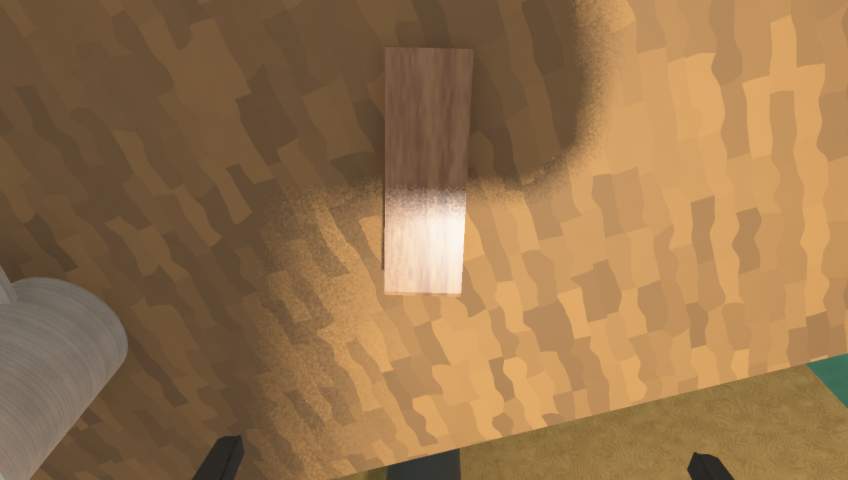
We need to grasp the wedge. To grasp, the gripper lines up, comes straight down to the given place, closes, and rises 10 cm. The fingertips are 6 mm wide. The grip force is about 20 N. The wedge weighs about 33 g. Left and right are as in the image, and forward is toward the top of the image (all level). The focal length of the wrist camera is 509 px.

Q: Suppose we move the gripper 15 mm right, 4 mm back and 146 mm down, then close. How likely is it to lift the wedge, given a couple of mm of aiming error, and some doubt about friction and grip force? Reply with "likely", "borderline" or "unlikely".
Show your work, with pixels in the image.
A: Open fingertips: (378, 201) and (587, 208)
Their height above the table: 8 mm
Way in: clear.
The fingers overlap it by 8 mm from their tips.
Width at the pads: 37 mm
Once gripped, the pads press on it head-on.
Weight: about 33 g
Center of mass: (425, 205), 2 mm horizontally from the middle of where it's gripped
The pads can hold that.
Answer: likely

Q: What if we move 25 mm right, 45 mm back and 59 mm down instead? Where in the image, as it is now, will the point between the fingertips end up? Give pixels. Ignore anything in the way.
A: (522, 403)

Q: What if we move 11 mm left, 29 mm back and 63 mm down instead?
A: (422, 361)
